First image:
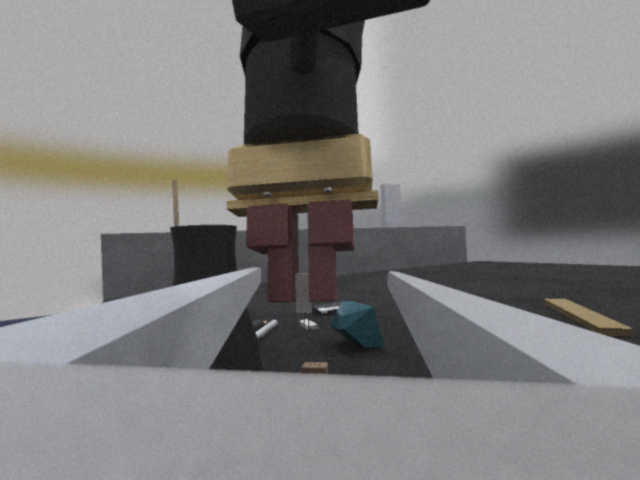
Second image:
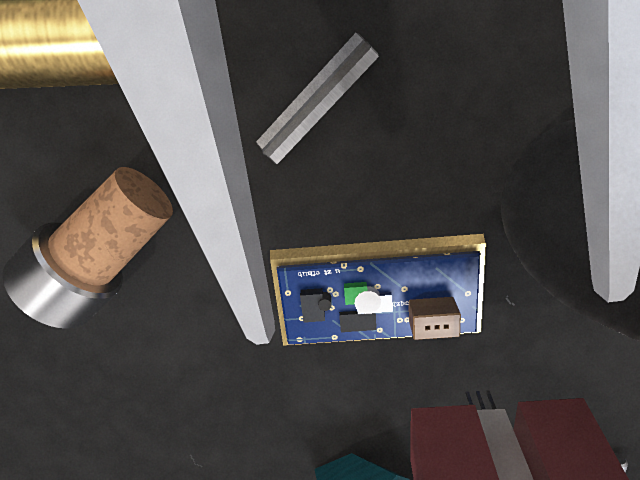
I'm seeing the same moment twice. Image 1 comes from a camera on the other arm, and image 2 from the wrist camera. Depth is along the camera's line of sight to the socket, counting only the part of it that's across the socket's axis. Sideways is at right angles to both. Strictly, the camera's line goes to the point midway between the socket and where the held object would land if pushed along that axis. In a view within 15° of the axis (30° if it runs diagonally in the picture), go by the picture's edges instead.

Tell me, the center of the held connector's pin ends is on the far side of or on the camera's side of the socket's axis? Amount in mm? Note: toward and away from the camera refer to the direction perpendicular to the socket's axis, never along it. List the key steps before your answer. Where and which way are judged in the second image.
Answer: The second image: leading end at (477,392), socket at (437,327)
The first image: leading end at (304,326), socket at (314,364)
Let g be the gap along the axis, d the offset away from the second image's camera, and s the offset to the right in the second image
s ≈ 4.2 mm
In the second image it looks 18.0 mm out along the axis: 0.61 g + 0.8 d - 0.02 s = 18.0
In the first image it looks 20.1 mm out along the axis: 0.95 g + 0.3 d - 0.04 s = 20.1
Solving: g = 18.7 mm, d = 8.3 mm
Answer: far side, 8.3 mm

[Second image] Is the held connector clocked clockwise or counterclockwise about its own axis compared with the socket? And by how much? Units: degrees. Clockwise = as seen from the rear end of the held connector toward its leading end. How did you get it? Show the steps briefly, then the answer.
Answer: Across its leading end, its midline runs from (465,392) to (489,391)
Matched to the socket, that would run from (465,392) to (489,391)
So it's rolled about 0°
Answer: 0°

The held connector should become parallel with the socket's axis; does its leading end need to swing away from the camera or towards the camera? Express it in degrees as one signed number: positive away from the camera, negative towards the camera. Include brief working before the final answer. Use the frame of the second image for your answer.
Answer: If it were straight, the held connector would be seen about 45° from end-on
It's seen about 42° from end-on
Its rear end leans 45 - 42 = 3° towards the camera, so its leading end points away from the camera
Answer: -3

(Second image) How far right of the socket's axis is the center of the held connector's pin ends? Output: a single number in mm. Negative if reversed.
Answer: 4.2

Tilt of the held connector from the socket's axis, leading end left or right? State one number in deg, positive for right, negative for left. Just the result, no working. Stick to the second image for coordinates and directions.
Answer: 1
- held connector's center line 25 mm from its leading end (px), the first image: (303,281)
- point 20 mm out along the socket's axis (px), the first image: (313,326)
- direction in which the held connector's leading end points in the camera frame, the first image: [0.01, 1.00, -0.05]
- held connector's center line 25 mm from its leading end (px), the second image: (506,474)
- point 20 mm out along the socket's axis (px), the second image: (453,375)
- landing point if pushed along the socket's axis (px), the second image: (459,346)
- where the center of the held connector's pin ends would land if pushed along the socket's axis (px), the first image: (305,360)
